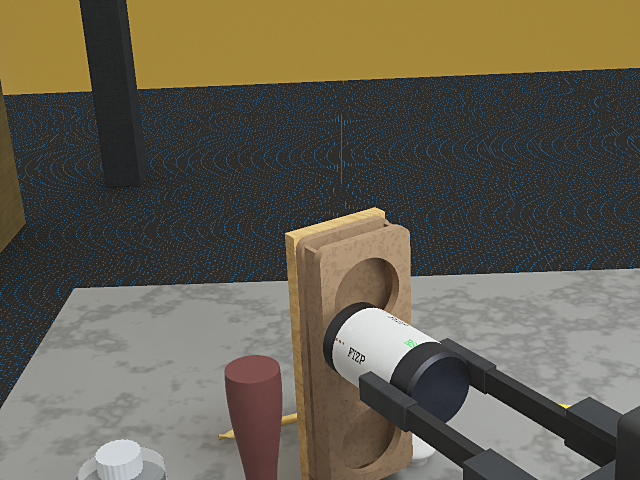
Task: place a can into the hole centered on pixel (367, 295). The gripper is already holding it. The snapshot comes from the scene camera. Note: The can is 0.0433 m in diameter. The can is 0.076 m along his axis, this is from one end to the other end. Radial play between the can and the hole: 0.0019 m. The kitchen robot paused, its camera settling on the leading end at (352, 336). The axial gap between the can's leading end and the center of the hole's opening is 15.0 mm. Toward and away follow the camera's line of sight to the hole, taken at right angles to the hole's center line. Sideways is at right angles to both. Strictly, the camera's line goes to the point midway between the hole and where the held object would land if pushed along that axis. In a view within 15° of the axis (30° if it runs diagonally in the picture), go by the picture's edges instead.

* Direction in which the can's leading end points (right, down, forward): [-0.56, -0.29, 0.78]
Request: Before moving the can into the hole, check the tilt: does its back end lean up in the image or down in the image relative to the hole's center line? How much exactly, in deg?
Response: 0°
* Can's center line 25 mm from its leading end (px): (379, 353)
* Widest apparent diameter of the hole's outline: 80 px
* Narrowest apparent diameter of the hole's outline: 58 px
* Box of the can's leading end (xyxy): [323, 304, 379, 368]
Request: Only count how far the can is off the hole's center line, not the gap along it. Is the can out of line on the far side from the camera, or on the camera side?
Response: On the camera side, 7.8 mm.
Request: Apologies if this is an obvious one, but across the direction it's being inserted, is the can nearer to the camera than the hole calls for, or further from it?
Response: nearer
